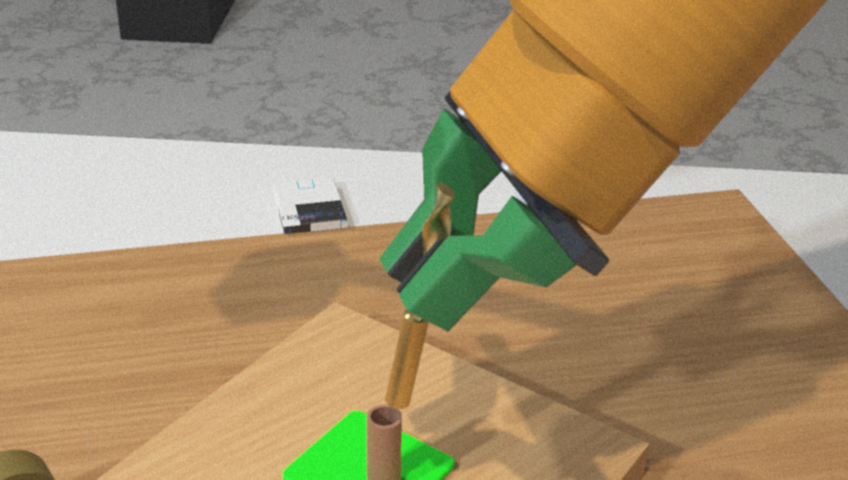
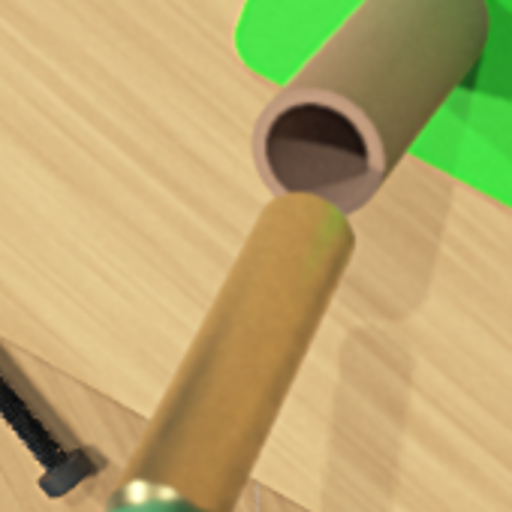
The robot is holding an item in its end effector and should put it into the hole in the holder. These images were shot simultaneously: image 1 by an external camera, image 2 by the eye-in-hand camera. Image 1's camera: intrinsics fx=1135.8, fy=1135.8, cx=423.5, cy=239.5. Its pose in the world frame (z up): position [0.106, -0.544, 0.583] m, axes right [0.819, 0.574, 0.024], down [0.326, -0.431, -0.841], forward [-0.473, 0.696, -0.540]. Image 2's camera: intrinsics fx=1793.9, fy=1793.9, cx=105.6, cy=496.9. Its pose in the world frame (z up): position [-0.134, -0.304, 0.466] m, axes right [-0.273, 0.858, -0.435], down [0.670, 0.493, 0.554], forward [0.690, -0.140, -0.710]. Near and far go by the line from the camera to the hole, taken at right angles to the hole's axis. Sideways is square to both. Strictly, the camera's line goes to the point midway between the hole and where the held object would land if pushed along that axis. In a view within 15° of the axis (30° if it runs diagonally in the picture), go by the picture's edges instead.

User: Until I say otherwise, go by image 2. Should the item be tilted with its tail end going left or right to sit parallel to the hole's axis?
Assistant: left

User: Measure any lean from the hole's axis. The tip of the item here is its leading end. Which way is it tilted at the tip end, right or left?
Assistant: left

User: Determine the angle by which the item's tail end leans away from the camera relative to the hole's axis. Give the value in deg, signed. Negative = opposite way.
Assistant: +5

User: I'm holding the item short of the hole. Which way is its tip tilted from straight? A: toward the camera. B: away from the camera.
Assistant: A

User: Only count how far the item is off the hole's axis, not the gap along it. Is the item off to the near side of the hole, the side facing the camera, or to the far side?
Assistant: far
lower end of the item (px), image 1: (397, 402)
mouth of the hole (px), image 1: (384, 416)
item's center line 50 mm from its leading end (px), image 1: (426, 272)
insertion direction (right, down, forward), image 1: [-0.02, 0.84, 0.54]
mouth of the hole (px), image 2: (316, 154)
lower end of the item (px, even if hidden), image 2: (308, 229)
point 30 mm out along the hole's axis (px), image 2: (164, 336)
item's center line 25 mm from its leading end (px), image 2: (205, 436)
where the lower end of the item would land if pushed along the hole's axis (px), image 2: (332, 199)
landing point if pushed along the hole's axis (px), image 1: (396, 415)

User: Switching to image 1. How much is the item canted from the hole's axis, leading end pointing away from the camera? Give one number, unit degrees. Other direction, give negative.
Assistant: -1
